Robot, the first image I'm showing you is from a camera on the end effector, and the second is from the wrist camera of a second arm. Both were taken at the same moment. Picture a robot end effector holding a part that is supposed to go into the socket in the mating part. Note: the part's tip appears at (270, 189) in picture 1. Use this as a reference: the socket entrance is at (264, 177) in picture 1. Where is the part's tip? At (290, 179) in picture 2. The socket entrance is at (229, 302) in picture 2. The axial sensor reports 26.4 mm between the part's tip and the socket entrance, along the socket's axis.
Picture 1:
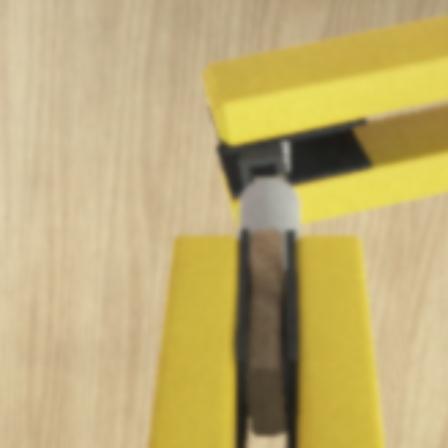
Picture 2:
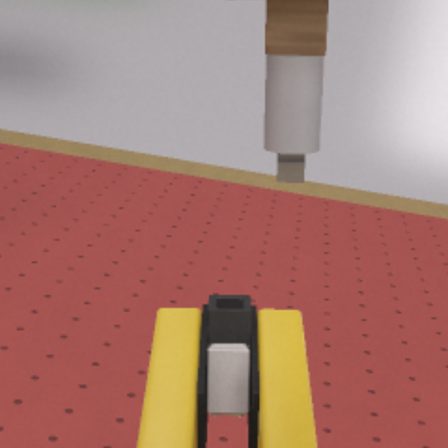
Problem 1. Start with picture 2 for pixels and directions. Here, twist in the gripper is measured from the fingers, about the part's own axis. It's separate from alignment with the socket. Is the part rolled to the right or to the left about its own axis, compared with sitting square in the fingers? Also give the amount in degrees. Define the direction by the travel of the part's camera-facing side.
Right, 5°
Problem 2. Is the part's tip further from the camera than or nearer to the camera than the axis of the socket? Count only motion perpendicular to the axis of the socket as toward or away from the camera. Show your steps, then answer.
Picture 2: tip at (290, 179), socket at (229, 302)
Picture 1: tip at (270, 189), socket at (264, 177)
Let g be the gap along the axis, d the offset away from picture 2's camera, and s the offset to the right in picture 2
s ≈ 11.1 mm
In picture 2 it looks 23.1 mm out along the axis: 0.92 g + 0.38 d - 0.01 s = 23.1
In picture 1 it looks 1.2 mm across the axis (right is positive): -0.99 d - 0.15 s = 1.2
Solving: g = 26.4 mm, d = -2.9 mm
=> Nearer
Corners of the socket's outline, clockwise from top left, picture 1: (248, 167), (275, 163), (279, 188), (252, 191)
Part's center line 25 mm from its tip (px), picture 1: (268, 266)
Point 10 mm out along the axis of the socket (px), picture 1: (263, 202)
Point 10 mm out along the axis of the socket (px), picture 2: (230, 255)
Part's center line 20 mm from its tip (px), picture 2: (294, 70)
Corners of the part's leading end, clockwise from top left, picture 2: (277, 175), (304, 176), (304, 183), (276, 182)
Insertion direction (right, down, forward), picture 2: [-0.02, 0.95, 0.32]
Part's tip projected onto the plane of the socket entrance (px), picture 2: (285, 310)
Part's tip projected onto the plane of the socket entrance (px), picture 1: (271, 125)
